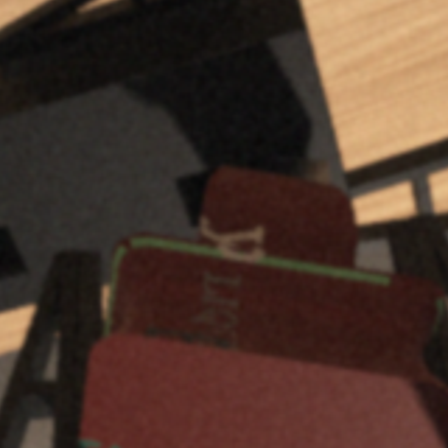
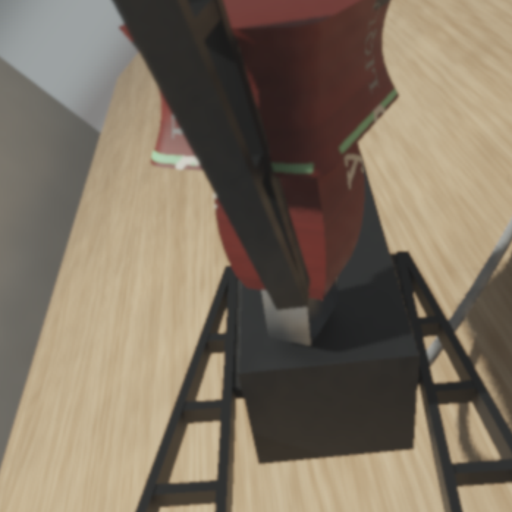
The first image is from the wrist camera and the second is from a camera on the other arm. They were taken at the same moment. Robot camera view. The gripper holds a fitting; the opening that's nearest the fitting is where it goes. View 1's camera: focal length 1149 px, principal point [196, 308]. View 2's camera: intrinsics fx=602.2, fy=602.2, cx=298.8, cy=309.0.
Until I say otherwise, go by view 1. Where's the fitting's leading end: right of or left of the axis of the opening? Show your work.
Tip at [272, 175], opening at [233, 190]
Gap along the axis ≈ 1.8 mm
Pushed straight in, it lands at [271, 168]
Its miss has a component of 39.8 px right
Scale that way ≈ 7.3 px/mm
Offset = 39.8 / 7.3 = 5.5 mm
Answer: right
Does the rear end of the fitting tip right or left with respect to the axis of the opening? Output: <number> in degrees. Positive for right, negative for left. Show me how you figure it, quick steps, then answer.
Tip at [272, 175]
30 mm back along its center line: [265, 317]
If it were straight, that would be at [291, 312]
The difference has a component of 27.3 px left
At about 8.74 px/mm, that's 27.3 / 8.74 = 3.1 mm
Its rear end leans asin(3.1 / 30) = 6° that way, so its tip points right
Answer: -6
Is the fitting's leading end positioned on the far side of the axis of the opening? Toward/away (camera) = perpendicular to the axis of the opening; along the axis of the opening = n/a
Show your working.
View 1: tip at [272, 175], opening at [233, 190]
View 2: tip at [305, 320], opening at [294, 307]
Let g be the gap along the axis, d the offset away from view 1's camera, and s the offset to the right in view 1
s ≈ 5.5 mm
In view 1 it looks -1.5 mm out along the axis: 0.53 g + 0.85 d - 0.03 s = -1.5
In view 2 it looks -2.5 mm out along the axis: 0.76 g + 0.13 d - 0.64 s = -2.5
Solving: g = 1.8 mm, d = -2.7 mm
Answer: no
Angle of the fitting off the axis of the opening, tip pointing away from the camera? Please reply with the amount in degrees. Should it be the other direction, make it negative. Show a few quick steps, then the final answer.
If it were straight, the fitting would be seen about 32° from end-on
It's seen about 33° from end-on
Its rear end leans 33 - 32 = 1° away from the camera, so its tip points towards the camera
Answer: -1
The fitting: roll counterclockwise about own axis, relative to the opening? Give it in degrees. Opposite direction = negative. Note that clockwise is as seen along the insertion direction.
-25
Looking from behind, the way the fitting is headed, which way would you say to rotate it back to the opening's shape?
Counterclockwise.
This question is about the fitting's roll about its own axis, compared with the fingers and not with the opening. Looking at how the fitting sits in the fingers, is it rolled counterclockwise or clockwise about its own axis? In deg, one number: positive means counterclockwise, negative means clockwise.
-14
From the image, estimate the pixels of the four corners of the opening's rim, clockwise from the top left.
[173, 178], [277, 150], [292, 201], [191, 228]
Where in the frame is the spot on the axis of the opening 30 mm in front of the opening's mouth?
[246, 326]
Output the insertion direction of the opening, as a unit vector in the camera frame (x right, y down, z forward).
[-0.02, -0.61, 0.79]
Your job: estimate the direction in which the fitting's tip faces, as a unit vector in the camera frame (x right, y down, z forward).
[0.08, -0.63, 0.77]
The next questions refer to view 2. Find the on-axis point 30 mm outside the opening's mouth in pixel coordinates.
[276, 160]
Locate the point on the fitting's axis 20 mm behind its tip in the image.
[294, 218]
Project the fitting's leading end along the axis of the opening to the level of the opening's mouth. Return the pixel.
[306, 327]
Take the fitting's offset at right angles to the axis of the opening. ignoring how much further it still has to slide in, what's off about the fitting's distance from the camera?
it's too close
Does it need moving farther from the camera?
Yes.
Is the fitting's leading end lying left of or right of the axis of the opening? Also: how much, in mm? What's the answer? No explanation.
1.6 mm right
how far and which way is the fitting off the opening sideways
1.6 mm right
